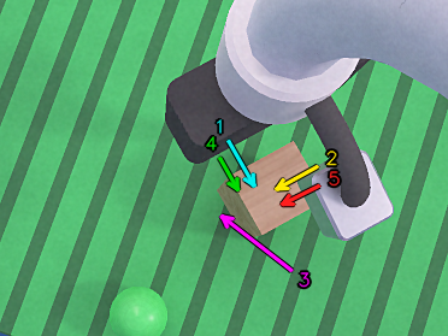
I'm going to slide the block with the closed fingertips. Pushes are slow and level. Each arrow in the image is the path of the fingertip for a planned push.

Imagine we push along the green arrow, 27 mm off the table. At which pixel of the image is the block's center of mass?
(267, 194)

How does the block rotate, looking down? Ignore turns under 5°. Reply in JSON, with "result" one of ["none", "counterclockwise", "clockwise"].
{"result": "counterclockwise"}
